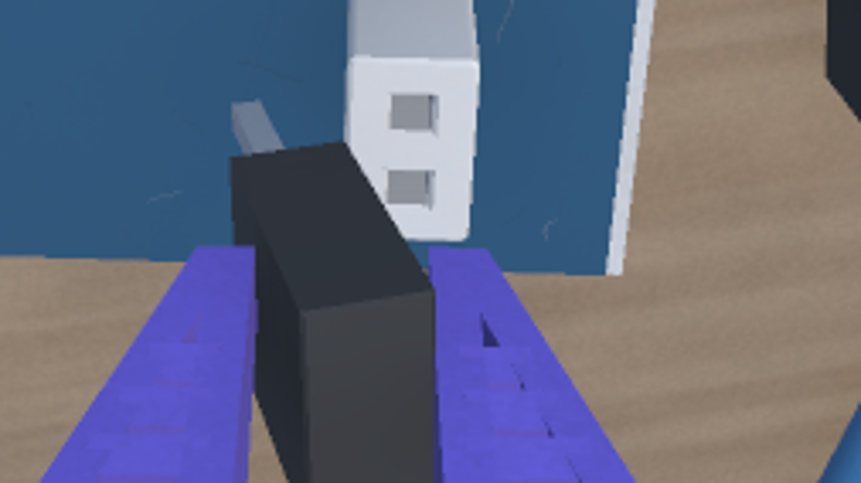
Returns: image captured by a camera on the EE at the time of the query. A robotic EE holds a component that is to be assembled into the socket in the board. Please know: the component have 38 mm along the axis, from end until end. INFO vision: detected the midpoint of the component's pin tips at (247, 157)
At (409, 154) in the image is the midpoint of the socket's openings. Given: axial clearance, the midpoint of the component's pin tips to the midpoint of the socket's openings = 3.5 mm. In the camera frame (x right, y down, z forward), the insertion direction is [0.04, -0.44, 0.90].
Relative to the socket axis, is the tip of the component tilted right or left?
left

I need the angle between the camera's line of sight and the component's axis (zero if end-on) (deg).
29 degrees

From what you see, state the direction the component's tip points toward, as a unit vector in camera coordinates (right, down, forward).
[-0.24, -0.29, 0.93]

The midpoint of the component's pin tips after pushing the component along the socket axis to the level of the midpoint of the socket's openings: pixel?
(250, 133)

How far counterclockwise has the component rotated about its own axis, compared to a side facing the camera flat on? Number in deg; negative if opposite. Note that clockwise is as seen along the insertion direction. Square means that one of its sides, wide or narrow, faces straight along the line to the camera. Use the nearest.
-20

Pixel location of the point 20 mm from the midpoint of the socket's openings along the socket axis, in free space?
(415, 307)

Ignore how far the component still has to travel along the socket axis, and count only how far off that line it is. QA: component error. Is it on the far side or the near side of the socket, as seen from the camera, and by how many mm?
Near side, 1.6 mm

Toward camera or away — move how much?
1.6 mm away from the camera.

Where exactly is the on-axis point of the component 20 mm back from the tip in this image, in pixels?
(305, 277)

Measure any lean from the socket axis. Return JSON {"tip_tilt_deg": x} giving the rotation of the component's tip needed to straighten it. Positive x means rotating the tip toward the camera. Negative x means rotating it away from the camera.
{"tip_tilt_deg": 9}

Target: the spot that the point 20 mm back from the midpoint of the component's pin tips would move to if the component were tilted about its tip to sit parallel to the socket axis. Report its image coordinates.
(231, 316)

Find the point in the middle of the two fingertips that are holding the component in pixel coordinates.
(341, 281)

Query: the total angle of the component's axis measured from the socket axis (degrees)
18 degrees
